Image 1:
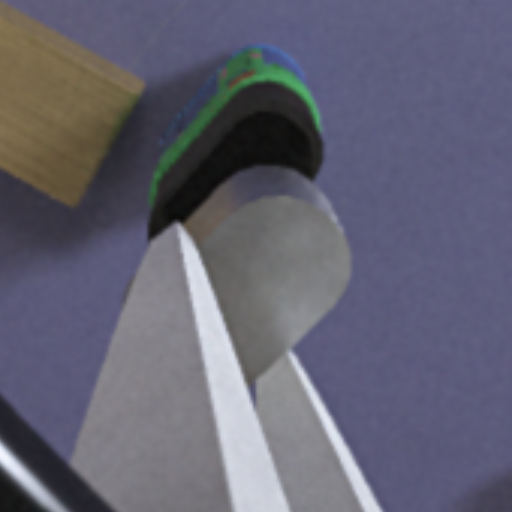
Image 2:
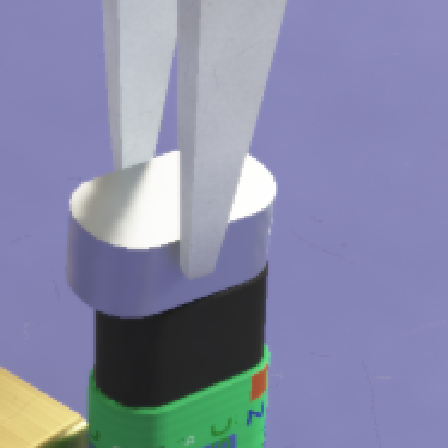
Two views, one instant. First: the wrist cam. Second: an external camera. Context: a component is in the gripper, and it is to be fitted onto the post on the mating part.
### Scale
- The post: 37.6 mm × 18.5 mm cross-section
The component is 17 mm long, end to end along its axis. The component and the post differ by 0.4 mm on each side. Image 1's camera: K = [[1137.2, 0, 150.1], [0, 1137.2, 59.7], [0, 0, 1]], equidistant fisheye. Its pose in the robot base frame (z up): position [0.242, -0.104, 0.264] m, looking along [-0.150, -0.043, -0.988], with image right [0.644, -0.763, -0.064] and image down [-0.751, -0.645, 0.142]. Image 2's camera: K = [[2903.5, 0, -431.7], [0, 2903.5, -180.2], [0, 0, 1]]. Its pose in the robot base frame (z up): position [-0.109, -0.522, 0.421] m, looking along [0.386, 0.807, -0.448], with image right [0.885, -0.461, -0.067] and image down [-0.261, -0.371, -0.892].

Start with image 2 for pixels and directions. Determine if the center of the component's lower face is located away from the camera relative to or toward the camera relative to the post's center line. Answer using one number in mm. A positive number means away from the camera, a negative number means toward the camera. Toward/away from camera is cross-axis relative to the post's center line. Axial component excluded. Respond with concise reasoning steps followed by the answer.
Image 2: leading end at [166, 265], post at [182, 277]
Image 1: leading end at [227, 269], post at [235, 192]
Let g be the gap along the axis, d the offset away from image 2's camera, and s the offset to the right in image 2
s ≈ -3.2 mm
In image 2 it looks 2.1 mm out along the axis: 0.81 g + 0.58 d = 2.1
In image 1 it looks 13.3 mm out along the axis: 0.26 g - 0.96 d - 0.14 s = 13.3
Solving: g = 10.2 mm, d = -10.6 mm
Answer: -10.6
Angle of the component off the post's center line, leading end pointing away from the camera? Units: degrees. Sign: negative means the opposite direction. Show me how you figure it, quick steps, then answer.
If it were straight, the component would be seen about 55° from end-on
It's seen about 51° from end-on
Its tail end leans 55 - 51 = 4° toward the camera, so its leading end points away from the camera
Answer: 4
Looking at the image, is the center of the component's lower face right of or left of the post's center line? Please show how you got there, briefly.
Leading end at [166, 265], post at [182, 277]
Gap along the axis ≈ 10.3 mm
Pushed straight on, it lands at [164, 307]
Its miss has a component of 16.2 px left
Scale that way ≈ 5.09 px/mm
Offset = 16.2 / 5.09 = 3.2 mm
Answer: left
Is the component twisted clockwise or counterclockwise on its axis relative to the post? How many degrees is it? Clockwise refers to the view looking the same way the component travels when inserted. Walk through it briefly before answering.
Across its leading end, its midline runs from [76, 296] to [253, 234]
Matched to the post, that would run from [79, 299] to [250, 232]
So it's rolled about 3° clockwise
Answer: 3 deg clockwise
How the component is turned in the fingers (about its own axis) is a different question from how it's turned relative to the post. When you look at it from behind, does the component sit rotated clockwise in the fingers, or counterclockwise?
counterclockwise
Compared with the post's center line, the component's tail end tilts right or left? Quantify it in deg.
3 deg right
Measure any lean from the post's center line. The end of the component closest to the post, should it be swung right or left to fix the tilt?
It should be swung right.
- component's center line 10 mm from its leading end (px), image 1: [231, 291]
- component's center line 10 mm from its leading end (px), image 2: [170, 225]
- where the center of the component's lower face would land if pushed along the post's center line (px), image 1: [227, 251]
